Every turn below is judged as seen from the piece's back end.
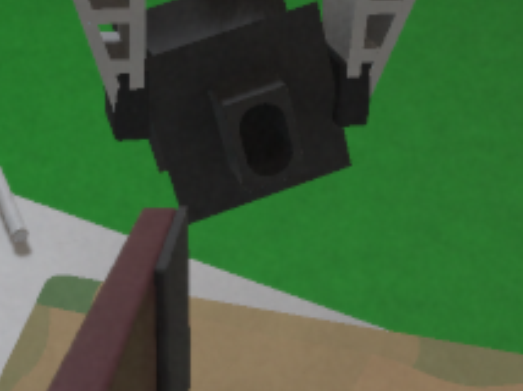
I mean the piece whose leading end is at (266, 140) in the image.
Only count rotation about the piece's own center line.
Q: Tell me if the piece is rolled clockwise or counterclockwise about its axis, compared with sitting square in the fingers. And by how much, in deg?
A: Clockwise, 15.9°
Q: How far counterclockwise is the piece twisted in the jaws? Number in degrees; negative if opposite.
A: -15.9
